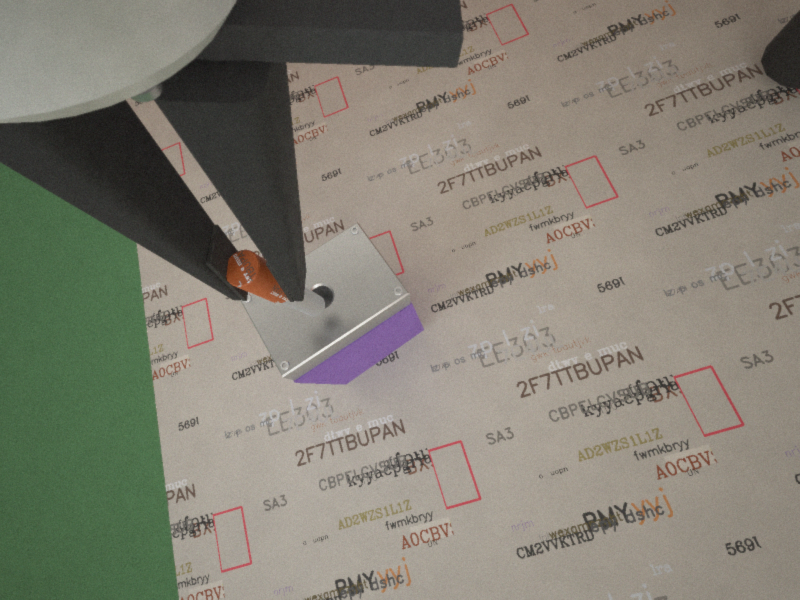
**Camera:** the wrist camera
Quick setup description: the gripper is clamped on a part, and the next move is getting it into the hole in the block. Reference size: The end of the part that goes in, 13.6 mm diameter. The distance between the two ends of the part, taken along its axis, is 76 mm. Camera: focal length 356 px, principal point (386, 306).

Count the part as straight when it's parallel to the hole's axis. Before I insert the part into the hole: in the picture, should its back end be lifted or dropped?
Lifted
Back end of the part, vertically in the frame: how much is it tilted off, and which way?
4°, down
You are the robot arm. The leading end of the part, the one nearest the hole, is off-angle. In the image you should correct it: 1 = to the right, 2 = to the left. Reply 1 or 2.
2
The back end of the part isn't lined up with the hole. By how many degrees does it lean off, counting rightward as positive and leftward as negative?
-7°
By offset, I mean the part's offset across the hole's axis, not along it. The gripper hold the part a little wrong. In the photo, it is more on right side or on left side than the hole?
Right side
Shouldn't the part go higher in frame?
Yes
